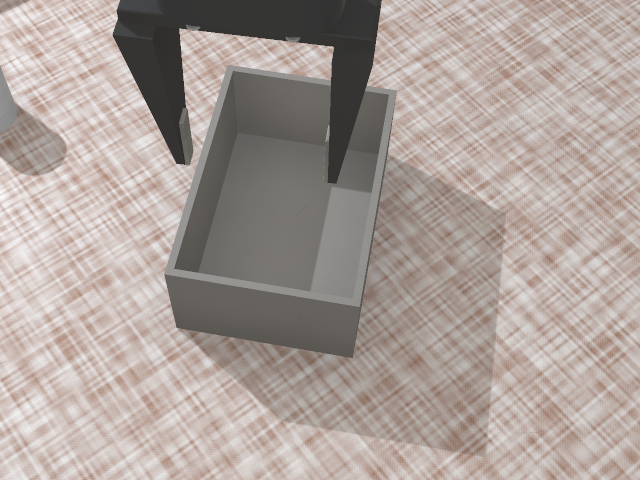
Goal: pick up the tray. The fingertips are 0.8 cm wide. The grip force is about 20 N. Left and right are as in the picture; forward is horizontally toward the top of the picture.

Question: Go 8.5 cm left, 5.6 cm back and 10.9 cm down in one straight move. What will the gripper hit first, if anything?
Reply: Nothing
